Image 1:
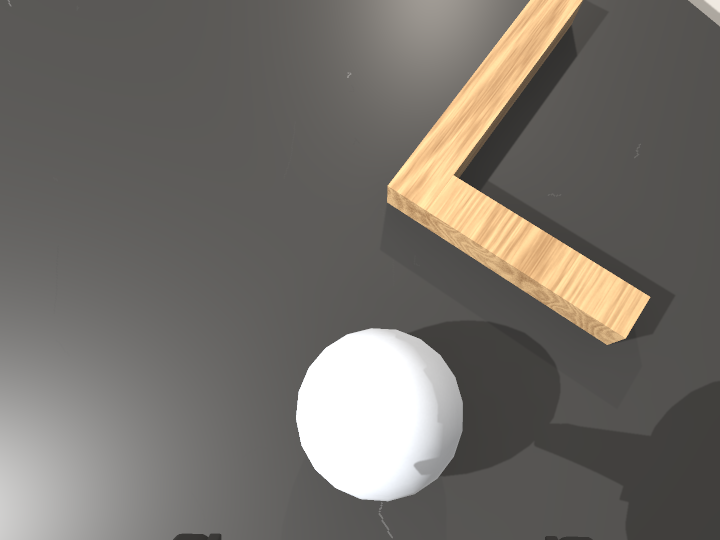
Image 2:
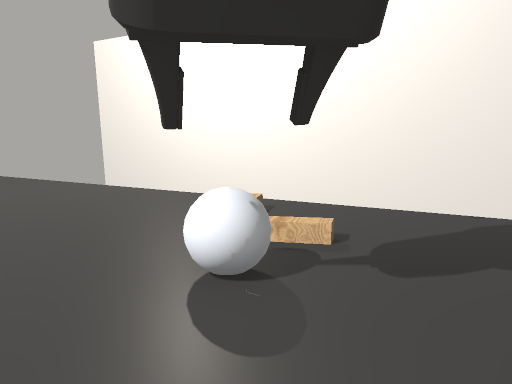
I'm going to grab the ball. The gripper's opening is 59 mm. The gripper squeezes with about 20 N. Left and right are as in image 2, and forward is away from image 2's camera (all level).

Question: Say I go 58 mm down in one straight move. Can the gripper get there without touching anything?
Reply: Yes
